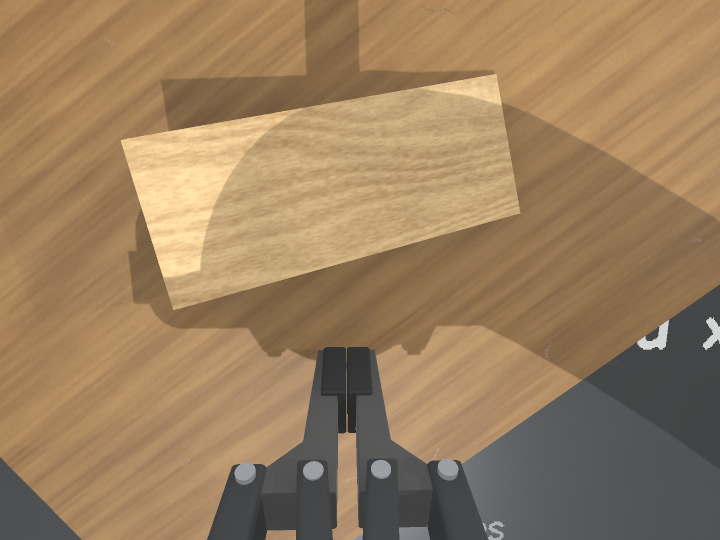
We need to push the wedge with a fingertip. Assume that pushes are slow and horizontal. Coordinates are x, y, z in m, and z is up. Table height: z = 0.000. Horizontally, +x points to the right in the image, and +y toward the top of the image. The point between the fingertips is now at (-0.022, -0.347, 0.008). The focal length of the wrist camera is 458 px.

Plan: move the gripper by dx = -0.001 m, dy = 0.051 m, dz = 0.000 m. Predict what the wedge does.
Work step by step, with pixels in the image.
The push goes from (346, 366) to (343, 206).
In the image, it goes mostly up.
The center of mass is at (301, 193).
The push's line passes right of the center of mass.
Pushing up, right of the center of mass, turns it counterclockwise.
Answer: It slides, and turns counterclockwise by about 20° (seen from above).

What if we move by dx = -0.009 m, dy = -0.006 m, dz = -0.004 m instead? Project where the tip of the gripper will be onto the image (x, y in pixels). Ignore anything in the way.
(320, 379)

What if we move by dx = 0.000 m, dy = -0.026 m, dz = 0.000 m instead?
(346, 442)

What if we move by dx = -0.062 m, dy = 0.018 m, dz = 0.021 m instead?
(112, 332)
